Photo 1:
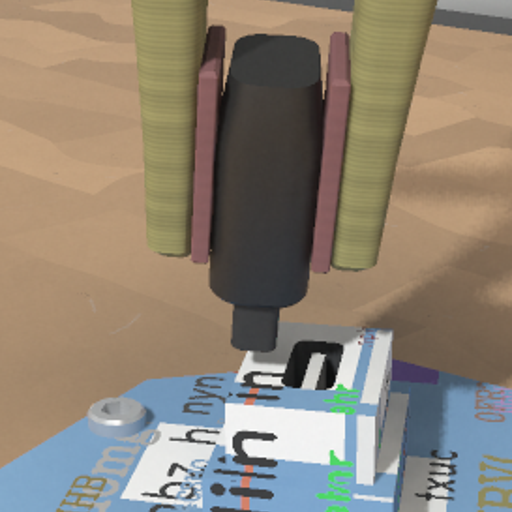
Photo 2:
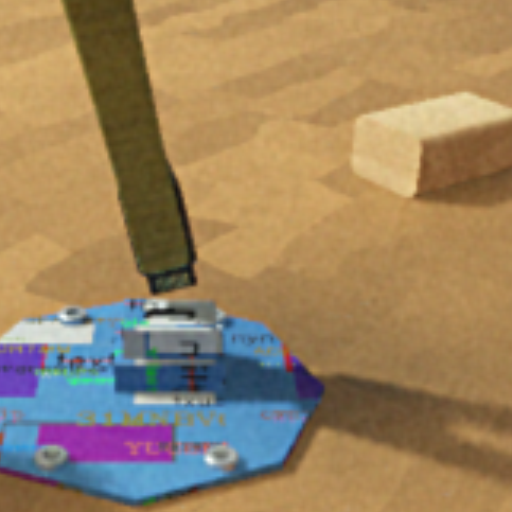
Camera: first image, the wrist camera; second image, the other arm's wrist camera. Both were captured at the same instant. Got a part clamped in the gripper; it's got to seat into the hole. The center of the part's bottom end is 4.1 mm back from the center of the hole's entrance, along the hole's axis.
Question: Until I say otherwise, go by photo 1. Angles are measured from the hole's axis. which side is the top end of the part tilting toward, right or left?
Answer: right
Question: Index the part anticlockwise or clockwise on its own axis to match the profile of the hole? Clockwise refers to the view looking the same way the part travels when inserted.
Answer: clockwise
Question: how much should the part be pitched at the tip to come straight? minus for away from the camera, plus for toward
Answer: +13°
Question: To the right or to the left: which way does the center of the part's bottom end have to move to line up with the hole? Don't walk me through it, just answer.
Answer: right
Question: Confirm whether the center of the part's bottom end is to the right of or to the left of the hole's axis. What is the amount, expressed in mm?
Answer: 5.9 mm left
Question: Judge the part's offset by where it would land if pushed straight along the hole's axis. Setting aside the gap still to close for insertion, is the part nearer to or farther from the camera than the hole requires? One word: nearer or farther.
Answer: farther
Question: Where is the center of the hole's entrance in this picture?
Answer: (313, 364)
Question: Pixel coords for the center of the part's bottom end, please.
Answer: (255, 320)
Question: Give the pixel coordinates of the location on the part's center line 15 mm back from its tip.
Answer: (265, 195)
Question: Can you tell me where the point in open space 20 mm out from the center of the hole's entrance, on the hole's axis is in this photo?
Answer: (315, 176)
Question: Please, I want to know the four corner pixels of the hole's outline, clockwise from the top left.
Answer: (296, 339), (345, 343), (332, 391), (278, 386)
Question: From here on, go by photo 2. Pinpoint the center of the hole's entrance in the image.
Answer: (170, 314)
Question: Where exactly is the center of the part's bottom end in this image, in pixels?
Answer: (173, 286)
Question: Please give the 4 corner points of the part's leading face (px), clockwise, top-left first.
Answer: (148, 286), (195, 274), (198, 285), (151, 297)
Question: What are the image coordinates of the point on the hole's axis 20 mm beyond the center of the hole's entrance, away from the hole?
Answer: (170, 231)
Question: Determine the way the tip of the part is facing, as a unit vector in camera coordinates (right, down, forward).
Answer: [0.15, 0.76, 0.64]
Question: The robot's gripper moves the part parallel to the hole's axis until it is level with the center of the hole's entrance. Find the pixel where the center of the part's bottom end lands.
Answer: (173, 302)
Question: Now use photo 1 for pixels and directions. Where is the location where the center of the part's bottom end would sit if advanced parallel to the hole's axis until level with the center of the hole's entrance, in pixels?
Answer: (255, 356)
